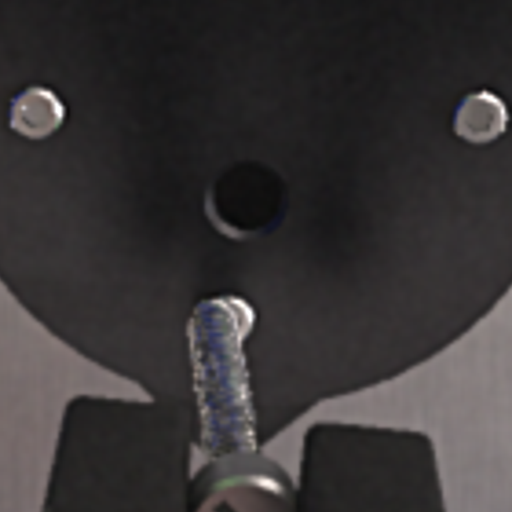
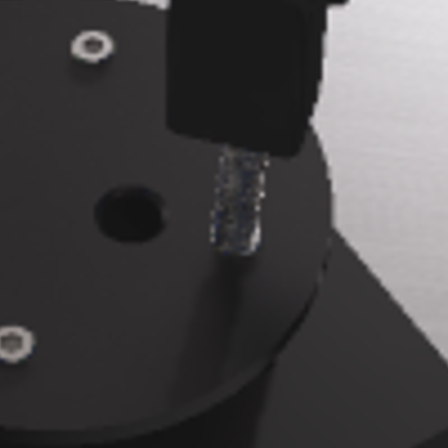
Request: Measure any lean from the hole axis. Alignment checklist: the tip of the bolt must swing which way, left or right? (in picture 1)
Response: right

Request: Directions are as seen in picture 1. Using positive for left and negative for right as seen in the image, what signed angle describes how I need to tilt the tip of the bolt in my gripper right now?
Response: -5.1°

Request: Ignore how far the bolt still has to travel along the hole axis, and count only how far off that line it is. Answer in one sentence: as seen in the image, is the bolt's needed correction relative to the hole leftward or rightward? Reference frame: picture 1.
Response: Its needed correction is rightward.

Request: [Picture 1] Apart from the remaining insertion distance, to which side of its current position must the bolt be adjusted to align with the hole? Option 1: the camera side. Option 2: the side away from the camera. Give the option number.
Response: 1

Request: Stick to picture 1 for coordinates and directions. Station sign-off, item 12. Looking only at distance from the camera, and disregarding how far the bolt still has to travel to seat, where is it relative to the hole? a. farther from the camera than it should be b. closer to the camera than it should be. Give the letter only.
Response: a

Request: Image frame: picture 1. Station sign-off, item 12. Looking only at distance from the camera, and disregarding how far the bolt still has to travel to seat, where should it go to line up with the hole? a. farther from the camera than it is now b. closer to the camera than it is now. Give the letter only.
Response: b

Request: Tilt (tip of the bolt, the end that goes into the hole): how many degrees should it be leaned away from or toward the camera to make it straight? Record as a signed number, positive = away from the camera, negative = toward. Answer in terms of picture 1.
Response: 2.2°
